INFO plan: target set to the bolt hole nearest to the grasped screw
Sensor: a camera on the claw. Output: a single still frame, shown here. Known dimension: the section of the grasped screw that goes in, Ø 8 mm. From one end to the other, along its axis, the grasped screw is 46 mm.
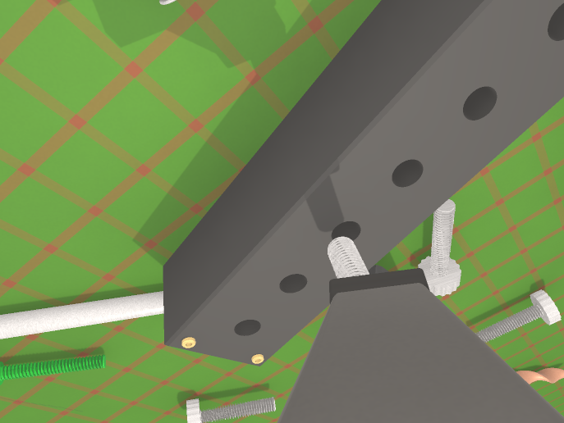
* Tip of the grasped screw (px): (341, 248)
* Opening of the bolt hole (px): (346, 232)
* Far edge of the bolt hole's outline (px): (350, 242)
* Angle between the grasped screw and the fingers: 10 degrees
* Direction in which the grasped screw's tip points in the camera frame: [-0.16, -0.47, 0.87]
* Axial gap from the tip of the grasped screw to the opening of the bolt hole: 7.1 mm
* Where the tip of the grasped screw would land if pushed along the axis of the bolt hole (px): (333, 231)
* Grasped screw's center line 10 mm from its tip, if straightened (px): (352, 275)
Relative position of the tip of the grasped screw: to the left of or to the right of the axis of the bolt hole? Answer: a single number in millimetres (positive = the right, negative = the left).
-3.1
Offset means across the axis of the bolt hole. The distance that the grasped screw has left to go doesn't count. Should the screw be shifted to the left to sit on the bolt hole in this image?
No
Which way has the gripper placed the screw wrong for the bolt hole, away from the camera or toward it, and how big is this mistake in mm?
Toward the camera, 2.5 mm.
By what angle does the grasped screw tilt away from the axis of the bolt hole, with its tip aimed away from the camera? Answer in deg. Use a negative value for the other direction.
17
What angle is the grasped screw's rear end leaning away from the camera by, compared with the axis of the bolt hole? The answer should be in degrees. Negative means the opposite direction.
-17
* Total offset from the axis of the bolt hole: 4.0 mm
